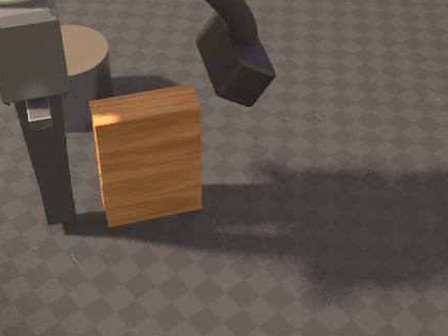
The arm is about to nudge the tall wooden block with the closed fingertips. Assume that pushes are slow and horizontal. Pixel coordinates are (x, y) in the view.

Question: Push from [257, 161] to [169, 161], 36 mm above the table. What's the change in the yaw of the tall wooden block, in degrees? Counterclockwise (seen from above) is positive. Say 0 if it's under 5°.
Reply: 0
